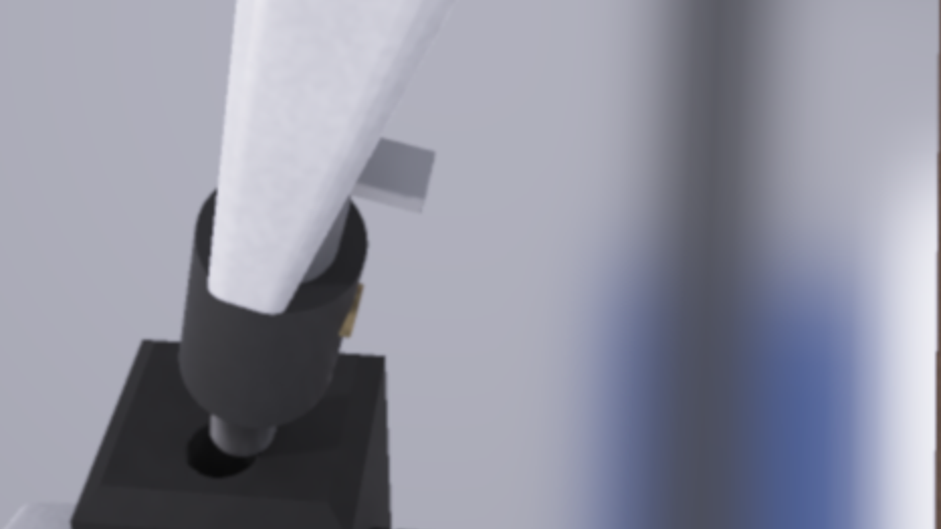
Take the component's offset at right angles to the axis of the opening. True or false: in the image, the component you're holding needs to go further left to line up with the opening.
True
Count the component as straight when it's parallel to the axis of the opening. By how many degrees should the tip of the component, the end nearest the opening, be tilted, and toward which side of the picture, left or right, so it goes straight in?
8° to the right
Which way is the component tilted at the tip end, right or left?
Left
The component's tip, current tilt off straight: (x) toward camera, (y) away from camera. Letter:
y
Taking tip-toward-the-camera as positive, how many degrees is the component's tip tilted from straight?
-18 degrees
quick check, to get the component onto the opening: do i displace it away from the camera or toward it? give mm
toward the camera, 1.0 mm
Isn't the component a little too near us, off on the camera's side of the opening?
No
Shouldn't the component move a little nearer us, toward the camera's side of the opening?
Yes
